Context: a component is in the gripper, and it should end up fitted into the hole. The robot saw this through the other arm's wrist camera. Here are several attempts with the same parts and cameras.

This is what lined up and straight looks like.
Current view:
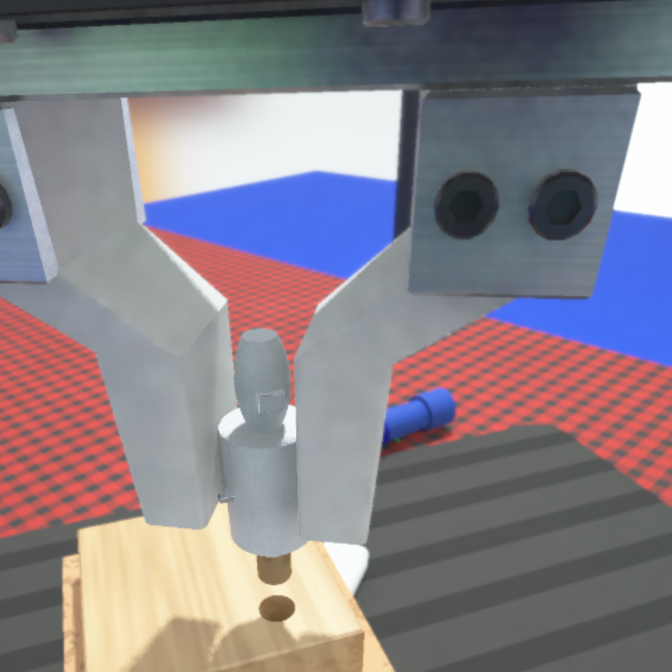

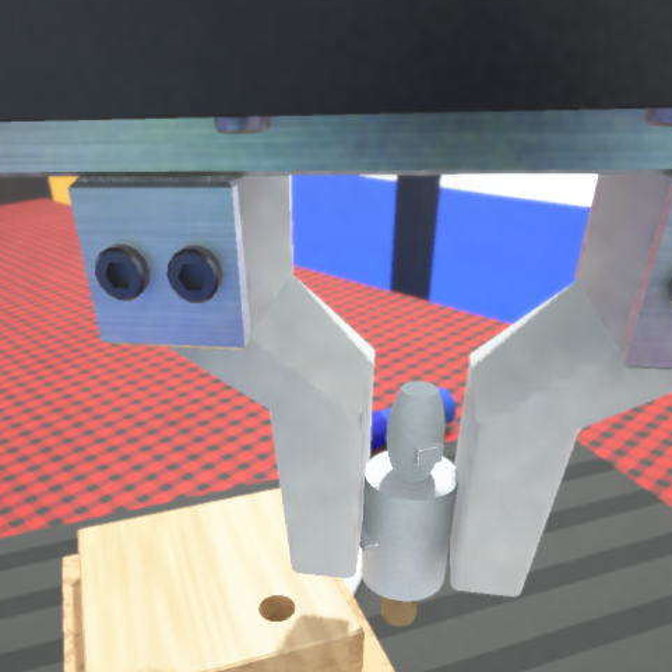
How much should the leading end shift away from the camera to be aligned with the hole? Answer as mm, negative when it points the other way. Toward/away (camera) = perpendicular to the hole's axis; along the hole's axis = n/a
2.2
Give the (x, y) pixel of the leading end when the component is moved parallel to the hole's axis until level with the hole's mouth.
(397, 620)
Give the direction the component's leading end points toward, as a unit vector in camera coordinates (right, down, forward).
[0.03, 0.81, 0.58]

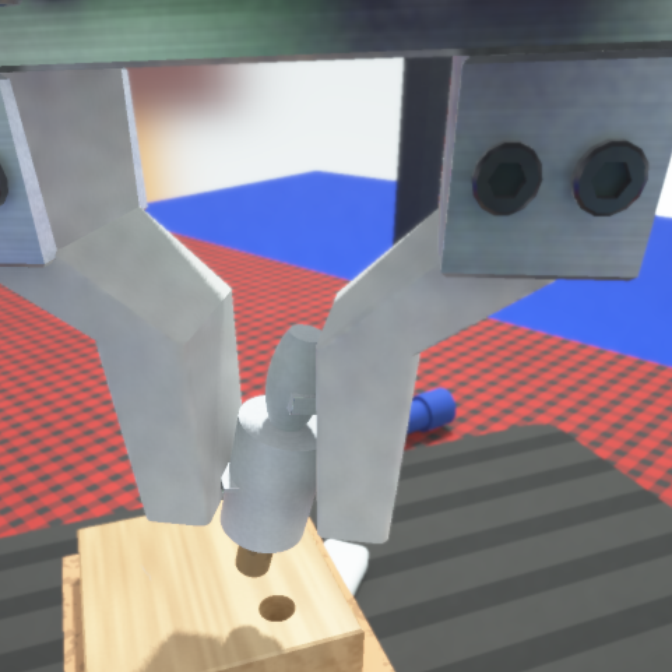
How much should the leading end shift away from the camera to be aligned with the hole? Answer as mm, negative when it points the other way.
0.5
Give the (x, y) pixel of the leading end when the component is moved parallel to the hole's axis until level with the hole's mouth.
(256, 611)
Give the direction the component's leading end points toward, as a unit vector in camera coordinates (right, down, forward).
[-0.20, 0.75, 0.63]

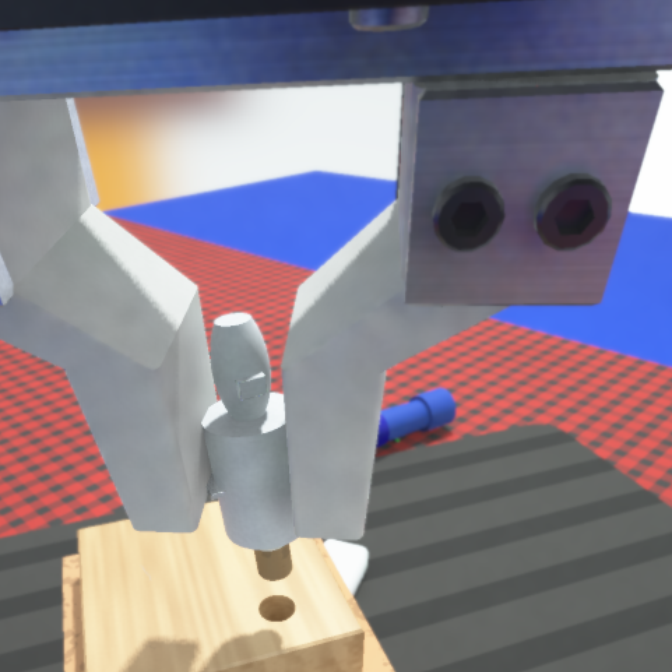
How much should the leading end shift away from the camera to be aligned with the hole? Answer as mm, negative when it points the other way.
2.0
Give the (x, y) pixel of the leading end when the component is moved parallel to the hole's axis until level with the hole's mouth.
(278, 616)
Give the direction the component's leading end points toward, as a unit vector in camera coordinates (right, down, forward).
[0.11, 0.82, 0.56]

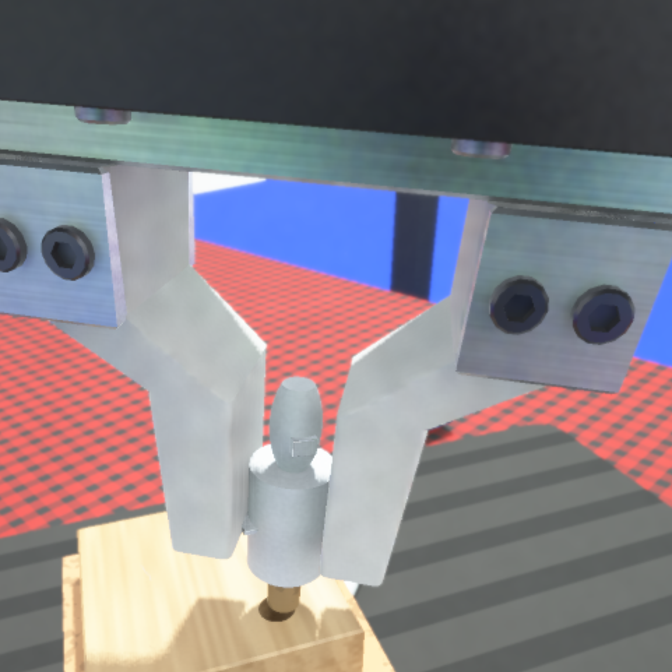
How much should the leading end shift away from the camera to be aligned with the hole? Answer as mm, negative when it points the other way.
-0.9
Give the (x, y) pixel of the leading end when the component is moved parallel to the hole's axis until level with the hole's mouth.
(283, 603)
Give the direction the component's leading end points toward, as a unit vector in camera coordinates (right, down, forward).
[-0.06, 0.82, 0.57]

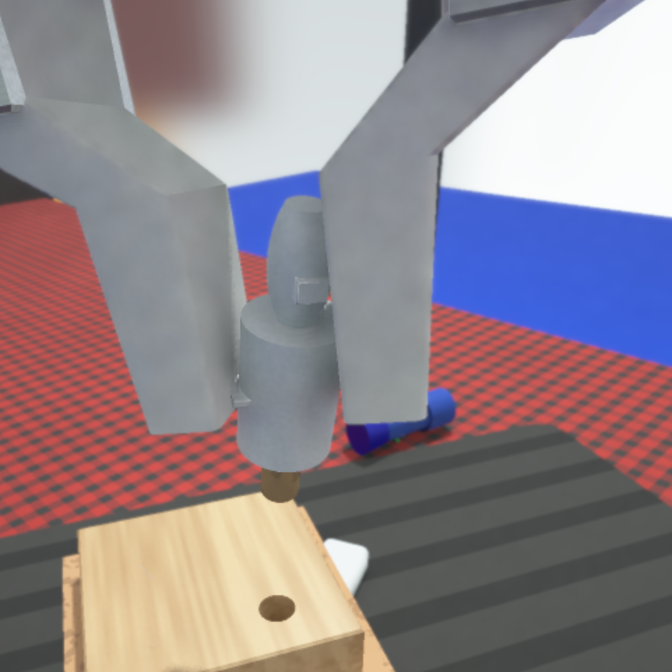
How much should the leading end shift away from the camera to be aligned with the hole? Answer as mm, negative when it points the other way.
0.6
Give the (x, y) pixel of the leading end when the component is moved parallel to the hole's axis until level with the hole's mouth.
(285, 609)
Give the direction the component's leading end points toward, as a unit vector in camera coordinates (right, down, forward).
[-0.08, 0.71, 0.70]

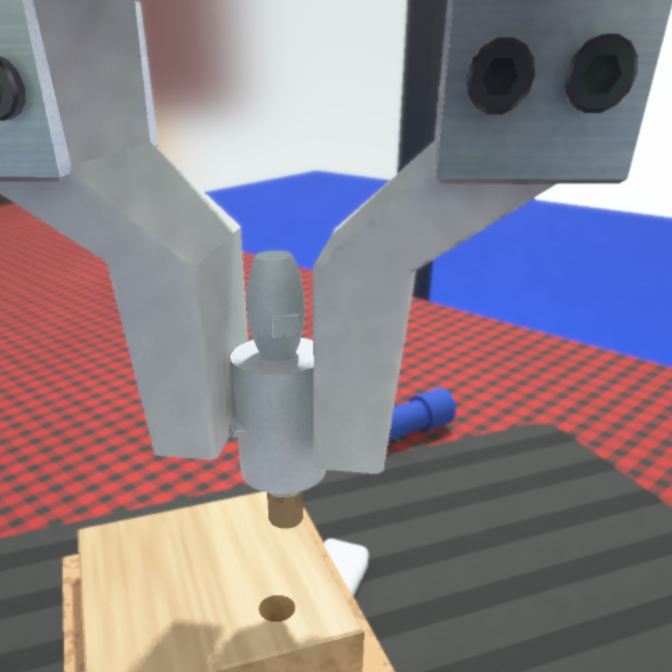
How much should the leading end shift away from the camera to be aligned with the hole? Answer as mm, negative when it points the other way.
-3.6
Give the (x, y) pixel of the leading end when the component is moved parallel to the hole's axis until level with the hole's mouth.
(289, 593)
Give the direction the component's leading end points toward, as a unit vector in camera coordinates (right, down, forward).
[0.03, 0.81, 0.58]

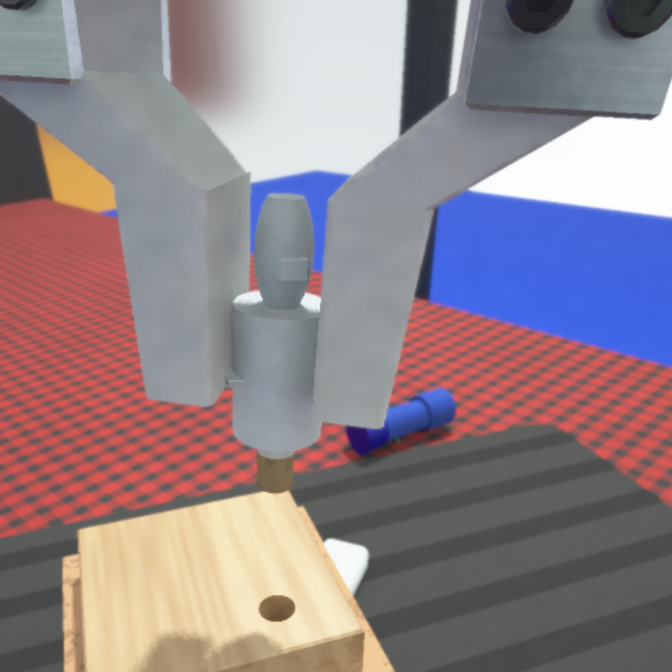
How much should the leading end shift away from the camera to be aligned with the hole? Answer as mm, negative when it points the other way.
-4.2
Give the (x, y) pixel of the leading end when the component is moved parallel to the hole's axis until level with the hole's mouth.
(280, 591)
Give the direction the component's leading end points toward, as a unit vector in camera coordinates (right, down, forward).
[-0.05, 0.83, 0.55]
